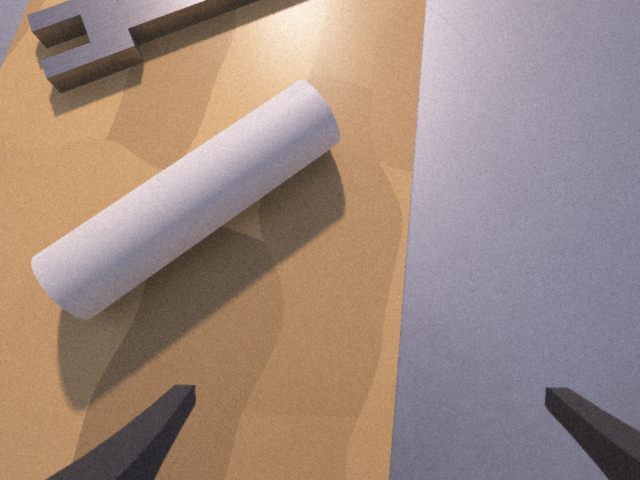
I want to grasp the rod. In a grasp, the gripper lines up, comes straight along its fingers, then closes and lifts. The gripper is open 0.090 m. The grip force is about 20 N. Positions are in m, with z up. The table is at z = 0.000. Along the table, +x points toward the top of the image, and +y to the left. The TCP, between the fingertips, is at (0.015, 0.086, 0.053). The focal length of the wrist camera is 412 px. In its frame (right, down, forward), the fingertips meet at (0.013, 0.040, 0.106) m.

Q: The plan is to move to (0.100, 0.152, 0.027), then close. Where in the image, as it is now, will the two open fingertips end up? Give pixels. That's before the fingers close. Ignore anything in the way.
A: (65, 153) and (299, 151)

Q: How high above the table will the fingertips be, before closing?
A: 0.027 m

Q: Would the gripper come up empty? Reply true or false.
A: true

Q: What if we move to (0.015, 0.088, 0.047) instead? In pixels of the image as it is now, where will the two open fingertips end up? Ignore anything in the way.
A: (195, 391) and (527, 394)
